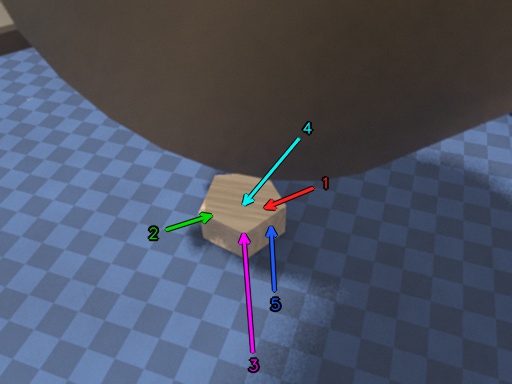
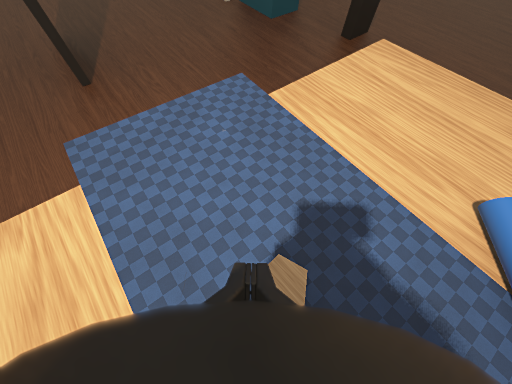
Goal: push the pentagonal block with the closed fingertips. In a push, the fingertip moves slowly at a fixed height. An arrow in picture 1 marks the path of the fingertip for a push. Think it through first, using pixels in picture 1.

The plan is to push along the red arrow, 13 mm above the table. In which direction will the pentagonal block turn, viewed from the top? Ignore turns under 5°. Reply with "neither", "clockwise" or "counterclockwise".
Center of mass: (242, 212)
Path: (312, 188) to (265, 207)
Looking along the push, its line passes 6 mm left of the center of mass.
Pushing on the left turns it clockwise.
Answer: clockwise
